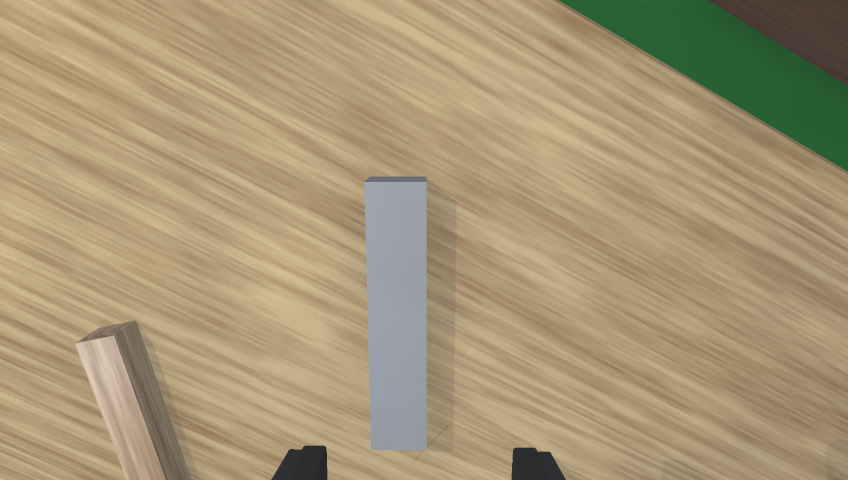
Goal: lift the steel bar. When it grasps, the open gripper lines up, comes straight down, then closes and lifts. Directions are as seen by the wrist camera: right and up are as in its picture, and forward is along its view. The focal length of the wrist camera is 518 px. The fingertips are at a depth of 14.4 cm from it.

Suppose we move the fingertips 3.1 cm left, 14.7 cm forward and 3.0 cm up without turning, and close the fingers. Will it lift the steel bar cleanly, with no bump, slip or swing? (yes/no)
no

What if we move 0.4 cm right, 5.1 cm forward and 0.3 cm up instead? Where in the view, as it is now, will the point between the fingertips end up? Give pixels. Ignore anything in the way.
(431, 409)
